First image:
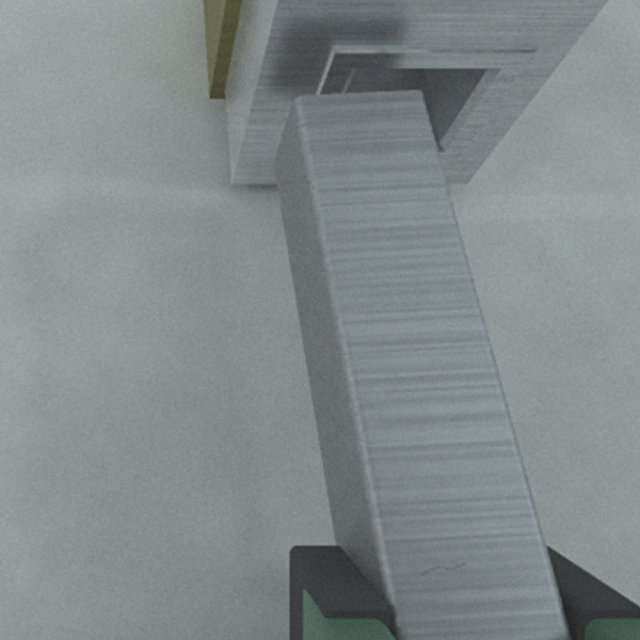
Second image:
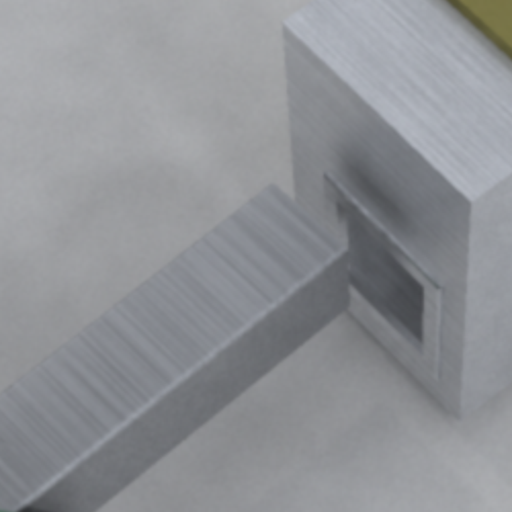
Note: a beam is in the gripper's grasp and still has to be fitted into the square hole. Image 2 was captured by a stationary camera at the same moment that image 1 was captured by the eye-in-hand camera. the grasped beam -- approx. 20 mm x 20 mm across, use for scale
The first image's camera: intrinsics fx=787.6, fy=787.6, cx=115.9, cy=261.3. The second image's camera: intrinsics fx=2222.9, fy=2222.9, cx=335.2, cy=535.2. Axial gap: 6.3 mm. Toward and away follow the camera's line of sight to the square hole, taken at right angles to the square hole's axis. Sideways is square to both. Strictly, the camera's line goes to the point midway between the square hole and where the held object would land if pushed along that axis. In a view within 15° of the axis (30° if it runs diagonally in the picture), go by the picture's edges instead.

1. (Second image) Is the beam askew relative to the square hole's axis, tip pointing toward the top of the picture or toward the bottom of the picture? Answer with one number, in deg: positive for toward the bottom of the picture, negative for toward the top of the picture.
-3

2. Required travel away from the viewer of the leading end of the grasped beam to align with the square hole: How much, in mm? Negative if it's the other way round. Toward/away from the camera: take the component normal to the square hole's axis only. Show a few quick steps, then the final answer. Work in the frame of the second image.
The second image: tip at [311, 245], square hole at [380, 280]
The first image: tip at [343, 131], square hole at [402, 113]
Let g be the gap along the axis, d the offset away from the second image's camera, and s the offset downward in the second image
s ≈ -12.2 mm
In the second image it looks 6.5 mm out along the axis: 0.94 g + 0.34 d + 0.01 s = 6.5
In the first image it looks -9.3 mm across the axis (right is positive): -0.78 d + 0.63 s = -9.3
Solving: g = 6.3 mm, d = 2.1 mm
=> -2.1

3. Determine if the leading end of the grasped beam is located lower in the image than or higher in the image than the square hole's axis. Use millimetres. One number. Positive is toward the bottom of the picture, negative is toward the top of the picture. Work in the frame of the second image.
-12.2

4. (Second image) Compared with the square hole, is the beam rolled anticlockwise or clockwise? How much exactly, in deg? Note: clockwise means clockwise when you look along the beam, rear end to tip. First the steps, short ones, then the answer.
Across its tip, its midline runs from [273, 212] to [349, 279]
Matched to the square hole, that would run from [273, 212] to [349, 280]
So it's rolled about 0°
=> 0°

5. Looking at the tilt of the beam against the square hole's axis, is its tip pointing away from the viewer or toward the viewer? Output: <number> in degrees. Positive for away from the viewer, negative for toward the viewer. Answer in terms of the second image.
+1
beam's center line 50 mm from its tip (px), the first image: [408, 435]
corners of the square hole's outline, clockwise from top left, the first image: [357, 73], [490, 73], [441, 148], [325, 148]
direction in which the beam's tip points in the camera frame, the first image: [-0.05, -0.90, 0.43]
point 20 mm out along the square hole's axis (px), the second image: [294, 342]
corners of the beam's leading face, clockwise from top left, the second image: [270, 180], [347, 248], [350, 309], [276, 243]
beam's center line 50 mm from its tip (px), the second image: [98, 414]
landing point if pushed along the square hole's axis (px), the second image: [337, 226]
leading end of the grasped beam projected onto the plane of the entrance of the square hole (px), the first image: [338, 100]
